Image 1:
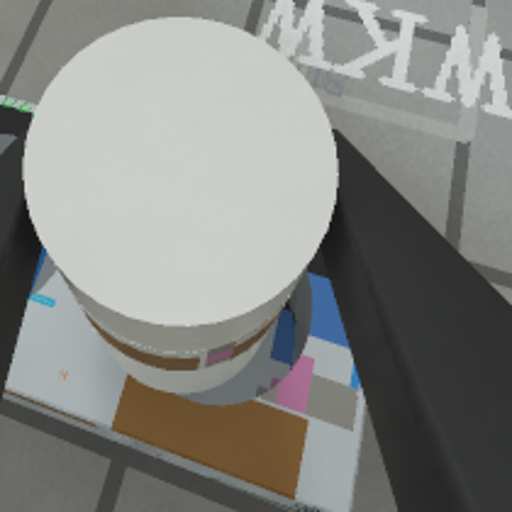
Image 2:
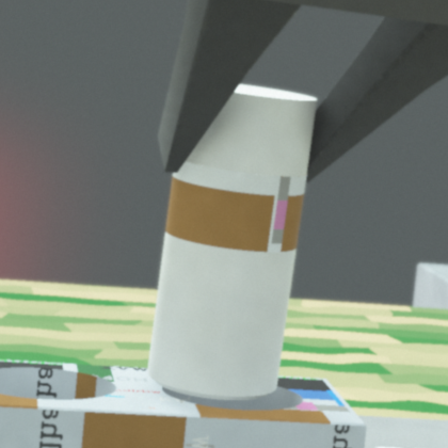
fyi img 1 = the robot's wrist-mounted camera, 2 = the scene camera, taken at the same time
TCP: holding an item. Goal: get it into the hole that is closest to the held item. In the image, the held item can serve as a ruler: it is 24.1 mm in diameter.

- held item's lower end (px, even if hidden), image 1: (180, 292)
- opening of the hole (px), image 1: (214, 294)
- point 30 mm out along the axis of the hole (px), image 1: (218, 228)
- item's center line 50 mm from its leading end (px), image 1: (179, 176)
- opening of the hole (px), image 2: (232, 393)
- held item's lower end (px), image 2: (211, 384)
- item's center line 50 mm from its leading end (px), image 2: (247, 119)
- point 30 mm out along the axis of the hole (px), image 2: (248, 235)
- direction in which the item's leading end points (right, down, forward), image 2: [-0.14, 0.98, 0.11]
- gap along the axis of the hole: 1.9 mm
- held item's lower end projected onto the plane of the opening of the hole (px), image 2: (210, 394)
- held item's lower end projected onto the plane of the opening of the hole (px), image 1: (181, 295)
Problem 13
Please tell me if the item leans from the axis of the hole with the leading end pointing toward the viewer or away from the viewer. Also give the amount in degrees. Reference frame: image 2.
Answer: away, 2°
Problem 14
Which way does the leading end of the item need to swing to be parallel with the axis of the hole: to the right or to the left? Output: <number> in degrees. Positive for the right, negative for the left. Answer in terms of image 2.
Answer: +2
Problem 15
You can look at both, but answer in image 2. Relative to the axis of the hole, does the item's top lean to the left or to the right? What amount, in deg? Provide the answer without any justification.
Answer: right, 2°
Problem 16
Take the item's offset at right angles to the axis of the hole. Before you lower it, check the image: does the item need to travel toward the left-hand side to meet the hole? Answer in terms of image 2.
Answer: No
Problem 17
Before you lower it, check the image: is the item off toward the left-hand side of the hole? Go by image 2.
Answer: Yes
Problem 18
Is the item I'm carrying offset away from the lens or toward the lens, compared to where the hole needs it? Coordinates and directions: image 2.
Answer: It's offset toward the lens.
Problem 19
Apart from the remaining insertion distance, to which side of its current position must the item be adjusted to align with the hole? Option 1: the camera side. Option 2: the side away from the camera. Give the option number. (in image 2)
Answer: 2
